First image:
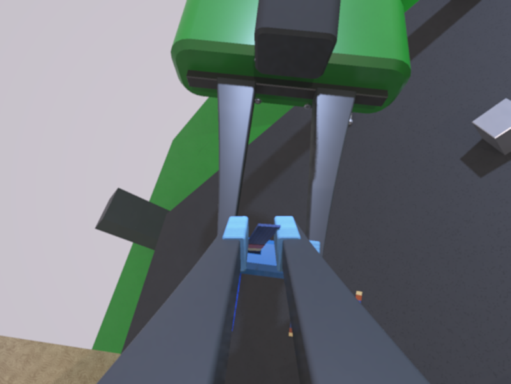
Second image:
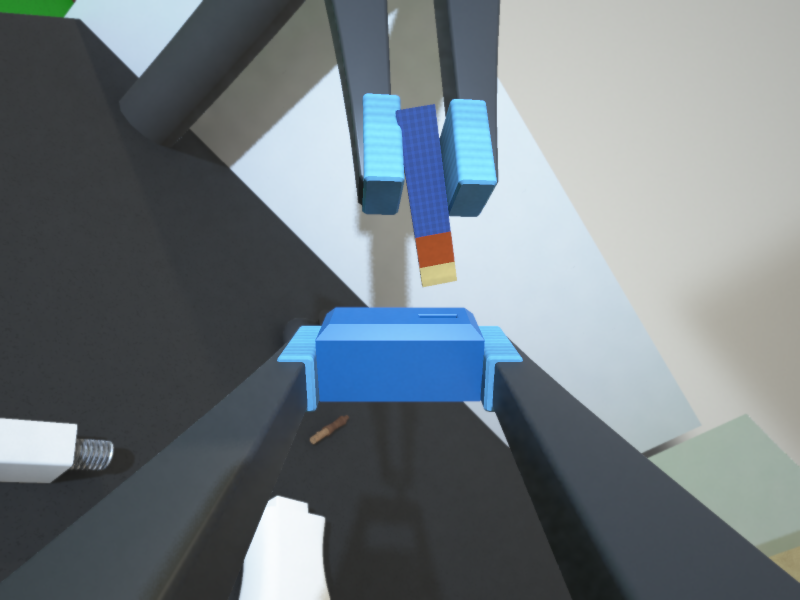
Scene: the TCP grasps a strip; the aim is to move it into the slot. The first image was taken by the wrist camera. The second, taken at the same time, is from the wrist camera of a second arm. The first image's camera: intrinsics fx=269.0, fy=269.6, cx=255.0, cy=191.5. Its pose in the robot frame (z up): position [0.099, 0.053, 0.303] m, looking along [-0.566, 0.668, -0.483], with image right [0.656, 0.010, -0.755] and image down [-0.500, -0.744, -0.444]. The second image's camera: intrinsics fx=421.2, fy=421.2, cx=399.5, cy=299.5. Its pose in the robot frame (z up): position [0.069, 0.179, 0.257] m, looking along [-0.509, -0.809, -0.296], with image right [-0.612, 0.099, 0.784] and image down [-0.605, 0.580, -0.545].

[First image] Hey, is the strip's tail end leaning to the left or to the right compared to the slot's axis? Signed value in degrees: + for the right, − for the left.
+9
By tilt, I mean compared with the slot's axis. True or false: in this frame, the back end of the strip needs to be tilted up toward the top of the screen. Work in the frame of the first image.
True
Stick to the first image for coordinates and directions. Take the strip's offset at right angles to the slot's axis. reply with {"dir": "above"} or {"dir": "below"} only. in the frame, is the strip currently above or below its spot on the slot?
{"dir": "below"}
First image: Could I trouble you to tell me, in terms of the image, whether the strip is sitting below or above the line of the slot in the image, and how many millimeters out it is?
Below, 0.7 mm
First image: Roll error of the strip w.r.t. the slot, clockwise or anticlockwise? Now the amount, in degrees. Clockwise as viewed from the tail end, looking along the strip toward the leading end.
anticlockwise, 7 deg
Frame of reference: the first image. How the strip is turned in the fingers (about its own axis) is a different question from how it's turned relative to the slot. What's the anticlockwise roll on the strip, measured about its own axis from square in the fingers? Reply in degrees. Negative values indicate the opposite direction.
0
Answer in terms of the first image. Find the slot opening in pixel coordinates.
(252, 251)
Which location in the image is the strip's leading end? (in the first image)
(251, 249)
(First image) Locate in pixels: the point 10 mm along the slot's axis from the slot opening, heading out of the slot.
(252, 245)
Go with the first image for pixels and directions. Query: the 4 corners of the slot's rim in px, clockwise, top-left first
(243, 248), (260, 250), (260, 254), (243, 252)
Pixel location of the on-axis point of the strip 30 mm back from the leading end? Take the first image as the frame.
(267, 227)
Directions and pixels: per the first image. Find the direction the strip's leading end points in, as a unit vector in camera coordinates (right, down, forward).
[-0.18, 0.41, 0.89]
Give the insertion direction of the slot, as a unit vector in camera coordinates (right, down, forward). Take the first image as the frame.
[-0.02, 0.44, 0.90]
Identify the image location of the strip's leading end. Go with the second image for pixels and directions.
(439, 283)
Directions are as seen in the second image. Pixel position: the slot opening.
(438, 315)
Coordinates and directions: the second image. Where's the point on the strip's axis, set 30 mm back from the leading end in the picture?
(417, 123)
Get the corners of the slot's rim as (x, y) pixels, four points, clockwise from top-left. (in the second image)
(419, 314), (456, 314), (457, 317), (419, 317)
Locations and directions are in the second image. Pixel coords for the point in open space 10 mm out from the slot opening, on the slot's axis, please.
(439, 268)
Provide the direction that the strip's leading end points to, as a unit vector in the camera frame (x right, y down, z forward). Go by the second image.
[0.16, 0.93, 0.33]
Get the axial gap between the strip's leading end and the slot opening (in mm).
6.8 mm
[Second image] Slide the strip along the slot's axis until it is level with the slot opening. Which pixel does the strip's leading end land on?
(438, 314)
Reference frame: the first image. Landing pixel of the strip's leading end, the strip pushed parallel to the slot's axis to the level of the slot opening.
(251, 253)
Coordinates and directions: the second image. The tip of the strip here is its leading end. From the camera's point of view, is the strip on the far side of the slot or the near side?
The far side
